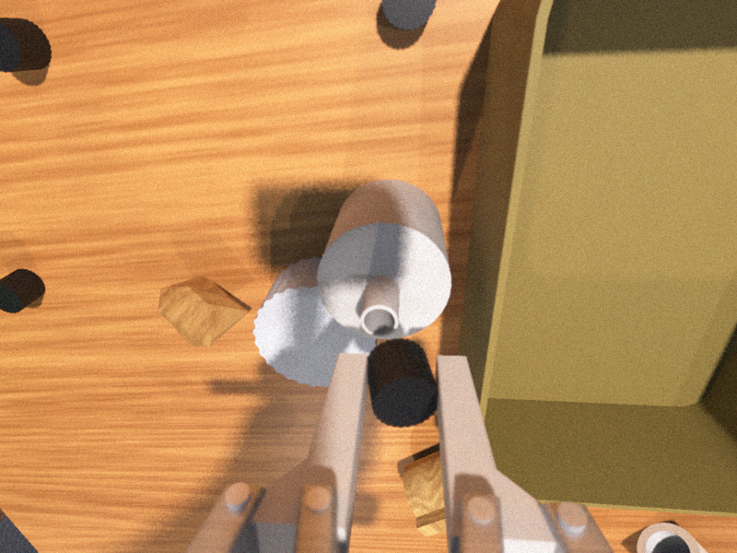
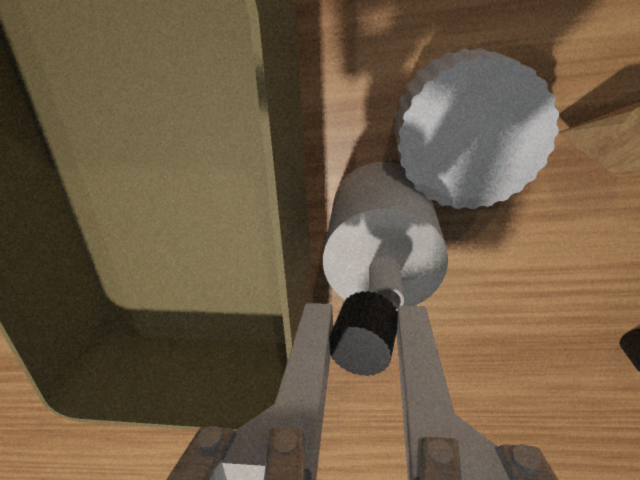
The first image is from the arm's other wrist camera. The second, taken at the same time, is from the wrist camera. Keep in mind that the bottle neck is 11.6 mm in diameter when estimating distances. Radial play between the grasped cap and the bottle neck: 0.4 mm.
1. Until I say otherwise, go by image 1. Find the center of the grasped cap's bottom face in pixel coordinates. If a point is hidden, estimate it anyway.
(396, 362)
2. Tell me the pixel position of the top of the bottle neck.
(379, 321)
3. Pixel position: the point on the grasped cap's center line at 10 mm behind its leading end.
(402, 387)
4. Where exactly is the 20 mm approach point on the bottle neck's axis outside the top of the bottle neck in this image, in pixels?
(375, 365)
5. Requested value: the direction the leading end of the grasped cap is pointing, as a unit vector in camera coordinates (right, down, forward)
[-0.09, -0.50, 0.86]
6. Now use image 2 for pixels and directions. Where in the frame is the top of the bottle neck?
(386, 301)
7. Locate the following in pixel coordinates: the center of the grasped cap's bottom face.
(369, 314)
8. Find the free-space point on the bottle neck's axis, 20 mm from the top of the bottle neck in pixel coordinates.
(388, 345)
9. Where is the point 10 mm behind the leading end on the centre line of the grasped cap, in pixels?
(362, 337)
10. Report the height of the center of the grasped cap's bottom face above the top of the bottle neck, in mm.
12.8
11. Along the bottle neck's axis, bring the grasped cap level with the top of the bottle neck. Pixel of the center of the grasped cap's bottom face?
(369, 288)
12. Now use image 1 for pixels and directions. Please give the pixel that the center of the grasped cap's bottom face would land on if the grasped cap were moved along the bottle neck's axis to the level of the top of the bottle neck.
(397, 335)
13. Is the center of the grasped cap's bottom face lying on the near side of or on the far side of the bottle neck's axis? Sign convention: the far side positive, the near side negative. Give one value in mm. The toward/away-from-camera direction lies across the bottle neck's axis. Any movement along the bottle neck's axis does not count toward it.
4.6
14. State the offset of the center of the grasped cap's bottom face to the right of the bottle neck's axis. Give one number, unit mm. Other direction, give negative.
5.7
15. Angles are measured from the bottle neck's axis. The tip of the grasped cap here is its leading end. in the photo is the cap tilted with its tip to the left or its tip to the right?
left
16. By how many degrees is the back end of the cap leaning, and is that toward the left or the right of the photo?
11°, toward the right.
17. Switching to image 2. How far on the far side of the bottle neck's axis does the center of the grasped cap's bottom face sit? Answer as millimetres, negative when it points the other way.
-5.2
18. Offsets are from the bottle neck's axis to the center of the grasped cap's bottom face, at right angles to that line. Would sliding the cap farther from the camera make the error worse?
No
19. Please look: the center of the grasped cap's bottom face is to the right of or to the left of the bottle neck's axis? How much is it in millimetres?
5.2 mm left
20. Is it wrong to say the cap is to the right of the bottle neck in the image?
Yes
